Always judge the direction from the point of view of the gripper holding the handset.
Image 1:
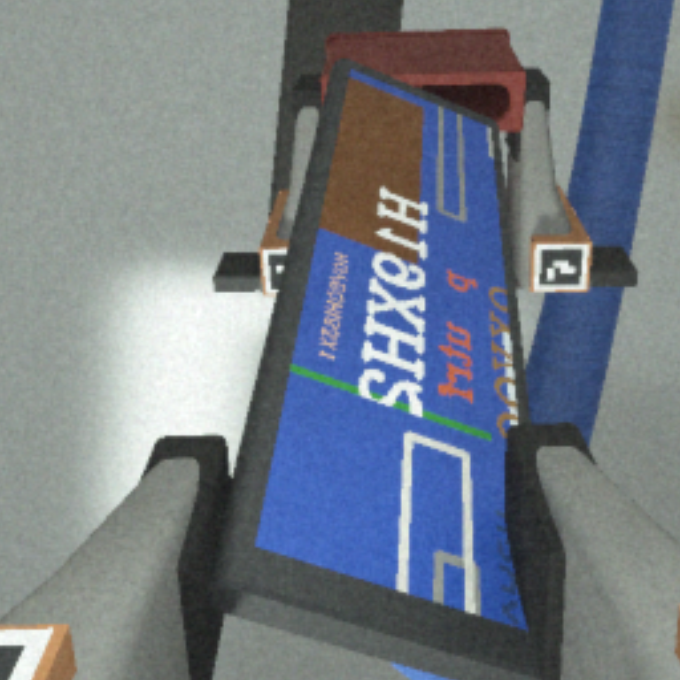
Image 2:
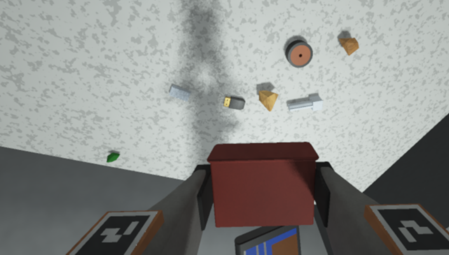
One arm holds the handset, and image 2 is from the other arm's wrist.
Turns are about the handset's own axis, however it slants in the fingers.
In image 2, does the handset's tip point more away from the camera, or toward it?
Toward
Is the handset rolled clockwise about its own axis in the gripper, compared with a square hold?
Yes
